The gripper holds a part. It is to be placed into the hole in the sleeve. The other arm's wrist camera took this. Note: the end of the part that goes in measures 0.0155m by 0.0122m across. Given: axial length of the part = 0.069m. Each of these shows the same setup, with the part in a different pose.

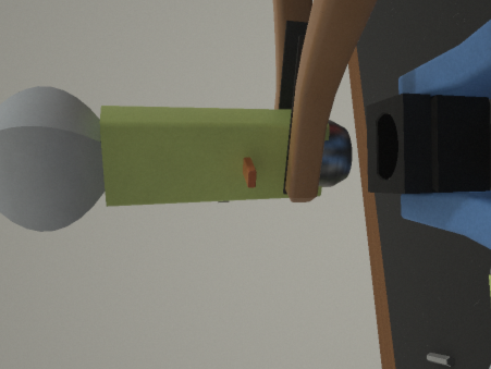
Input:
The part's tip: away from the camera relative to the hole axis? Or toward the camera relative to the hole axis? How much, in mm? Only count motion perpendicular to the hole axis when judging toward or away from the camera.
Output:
away, 0.9 mm
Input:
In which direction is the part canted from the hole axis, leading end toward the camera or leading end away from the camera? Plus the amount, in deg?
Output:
away, 1.2°

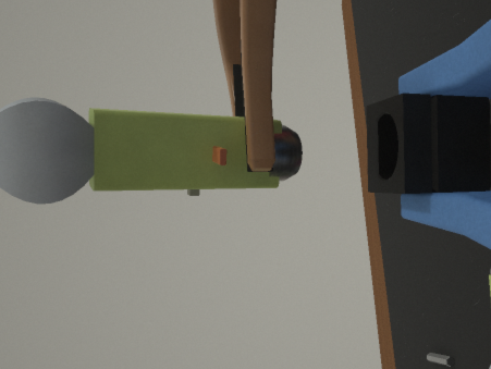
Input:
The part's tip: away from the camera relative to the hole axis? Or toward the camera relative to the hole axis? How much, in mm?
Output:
away, 30.0 mm
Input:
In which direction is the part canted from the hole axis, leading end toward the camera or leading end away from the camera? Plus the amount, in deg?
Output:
away, 10.8°

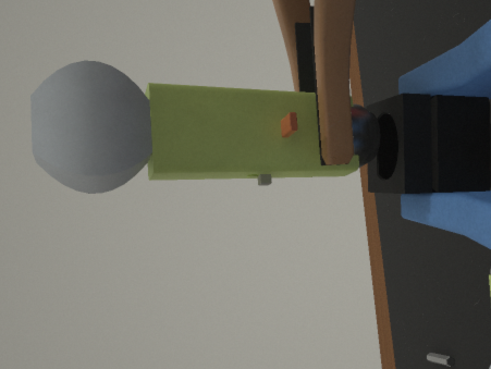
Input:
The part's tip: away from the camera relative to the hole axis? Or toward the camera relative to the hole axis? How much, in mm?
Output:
away, 4.8 mm
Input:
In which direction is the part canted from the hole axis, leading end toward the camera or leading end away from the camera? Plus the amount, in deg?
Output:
away, 5.8°

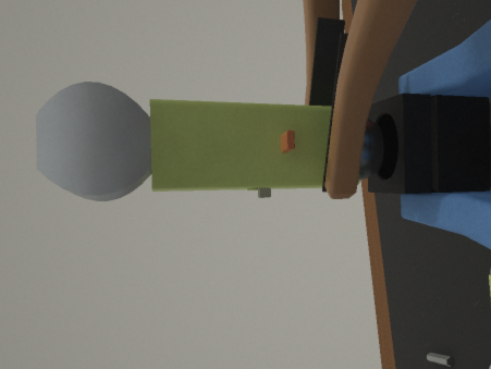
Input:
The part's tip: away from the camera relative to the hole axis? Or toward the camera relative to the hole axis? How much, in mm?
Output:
away, 2.5 mm
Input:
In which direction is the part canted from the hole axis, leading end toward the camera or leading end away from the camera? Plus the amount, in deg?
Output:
toward, 0.3°

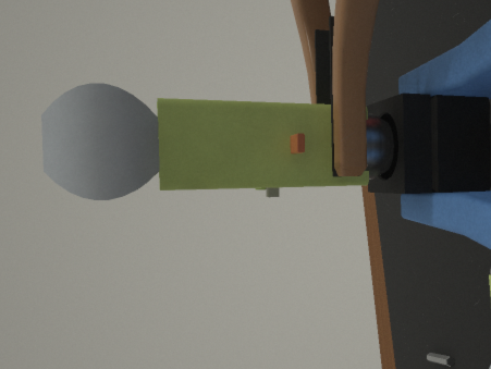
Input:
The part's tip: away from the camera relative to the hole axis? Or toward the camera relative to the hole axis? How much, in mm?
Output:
0.0 mm
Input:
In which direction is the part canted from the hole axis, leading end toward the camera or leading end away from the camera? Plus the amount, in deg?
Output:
0.0°

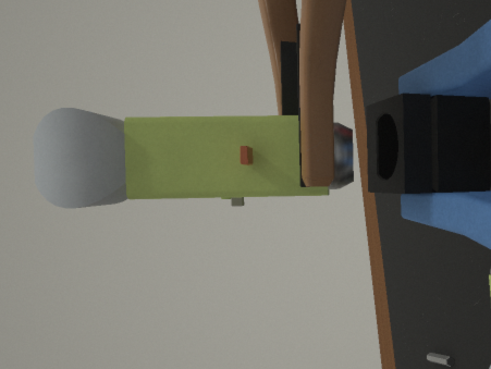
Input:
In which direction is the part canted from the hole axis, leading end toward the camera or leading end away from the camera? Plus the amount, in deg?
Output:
toward, 19.6°

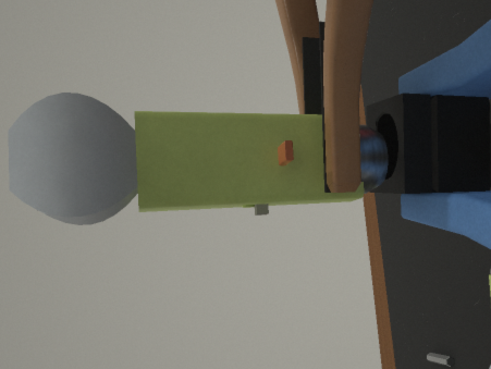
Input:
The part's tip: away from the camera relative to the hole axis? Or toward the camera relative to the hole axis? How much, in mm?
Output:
toward, 5.6 mm
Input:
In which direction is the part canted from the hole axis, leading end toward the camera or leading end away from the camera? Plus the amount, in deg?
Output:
away, 0.9°

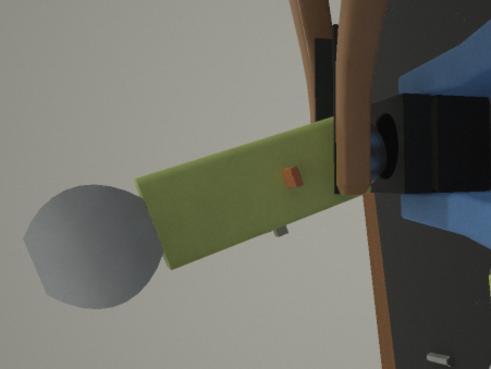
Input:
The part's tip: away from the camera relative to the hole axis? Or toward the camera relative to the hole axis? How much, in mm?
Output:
toward, 3.5 mm
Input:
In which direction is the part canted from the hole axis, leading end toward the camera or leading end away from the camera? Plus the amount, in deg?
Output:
away, 5.6°
